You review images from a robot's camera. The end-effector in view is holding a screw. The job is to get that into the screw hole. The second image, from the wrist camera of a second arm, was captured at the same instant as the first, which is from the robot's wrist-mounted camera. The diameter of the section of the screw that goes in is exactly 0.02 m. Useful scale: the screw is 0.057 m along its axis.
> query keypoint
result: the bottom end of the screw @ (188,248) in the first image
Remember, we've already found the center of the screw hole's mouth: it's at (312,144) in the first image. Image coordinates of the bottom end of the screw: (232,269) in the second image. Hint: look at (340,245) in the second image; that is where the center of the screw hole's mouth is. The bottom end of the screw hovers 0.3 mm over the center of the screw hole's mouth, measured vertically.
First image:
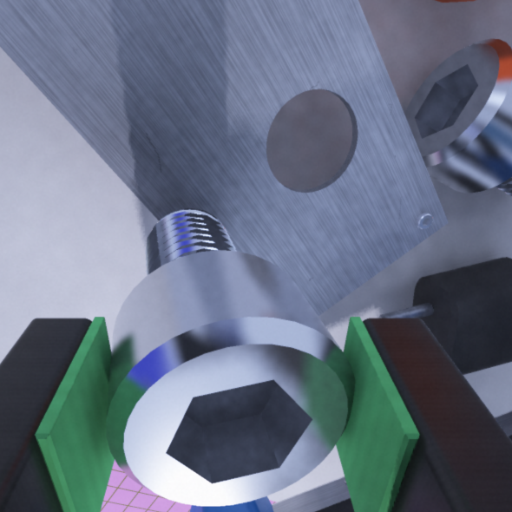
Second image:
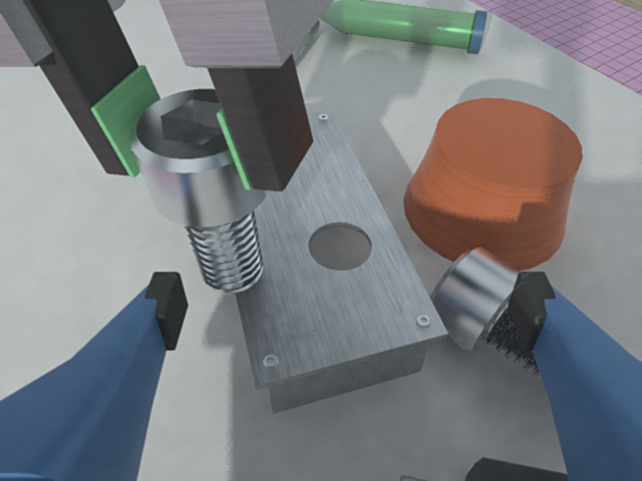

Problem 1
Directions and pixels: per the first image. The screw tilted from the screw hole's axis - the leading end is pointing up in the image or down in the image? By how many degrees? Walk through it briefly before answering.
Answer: Leading end at (188,248)
50 mm back along its center line: (229,397)
If it were straight, that would be at (236,393)
The difference has a component of 2.8 px down in the image
At about 5.64 px/mm, that's 2.8 / 5.64 = 0.5 mm
Its rear end leans asin(0.5 / 50) = 1° that way, so its leading end points up in the image
=> Up, 1°
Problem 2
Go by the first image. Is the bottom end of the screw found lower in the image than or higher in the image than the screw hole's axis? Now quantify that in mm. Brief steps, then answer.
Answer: Leading end at (188,248), screw hole at (312,144)
Gap along the axis ≈ 0.3 mm
Pushed straight in, it lands at (188,248)
Its miss has a component of 96.5 px down in the image
Scale that way ≈ 4.43 px/mm
Offset = 96.5 / 4.43 = 21.8 mm
=> Lower, 21.8 mm
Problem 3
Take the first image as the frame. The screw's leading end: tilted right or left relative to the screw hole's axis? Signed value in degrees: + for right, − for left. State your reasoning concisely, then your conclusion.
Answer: Leading end at (188,248)
50 mm back along its center line: (229,397)
If it were straight, that would be at (236,393)
The difference has a component of 6.9 px left
At about 7.46 px/mm, that's 6.9 / 7.46 = 0.9 mm
Its rear end leans asin(0.9 / 50) = 1° that way, so its leading end points right
=> 1
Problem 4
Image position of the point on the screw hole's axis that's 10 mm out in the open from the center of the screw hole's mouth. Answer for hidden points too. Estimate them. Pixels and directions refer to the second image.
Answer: (341,225)
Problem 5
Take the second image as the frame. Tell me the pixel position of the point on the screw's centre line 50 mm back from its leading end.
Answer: (202,144)
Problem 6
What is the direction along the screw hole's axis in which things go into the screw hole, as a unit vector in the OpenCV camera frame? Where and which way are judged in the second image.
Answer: [-0.02, 0.66, 0.75]
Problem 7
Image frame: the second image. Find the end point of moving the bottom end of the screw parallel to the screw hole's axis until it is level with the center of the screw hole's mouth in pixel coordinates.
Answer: (233,270)
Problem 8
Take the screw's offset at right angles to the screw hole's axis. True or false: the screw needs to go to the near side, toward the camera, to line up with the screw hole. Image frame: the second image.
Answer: False
